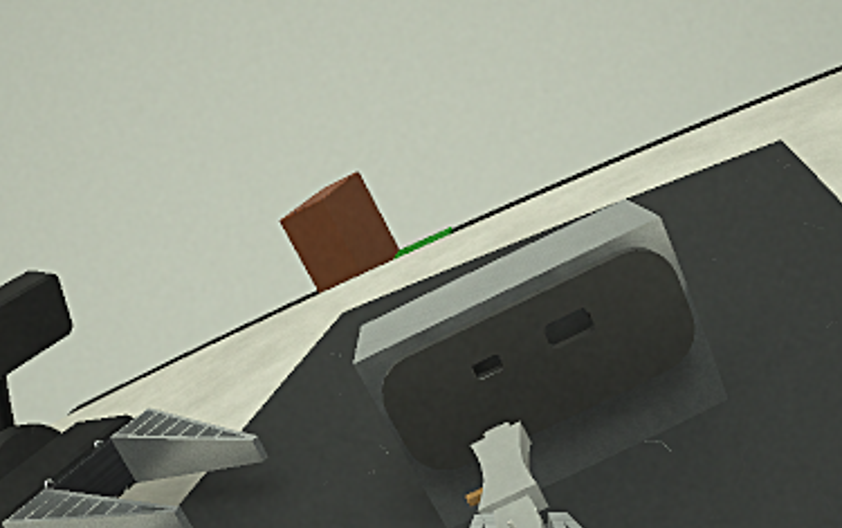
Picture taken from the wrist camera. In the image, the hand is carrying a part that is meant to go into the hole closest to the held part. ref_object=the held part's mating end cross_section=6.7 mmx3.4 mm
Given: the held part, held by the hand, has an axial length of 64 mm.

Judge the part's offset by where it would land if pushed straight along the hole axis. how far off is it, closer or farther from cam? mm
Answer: farther, 8 mm
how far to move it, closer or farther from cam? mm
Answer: closer, 8 mm
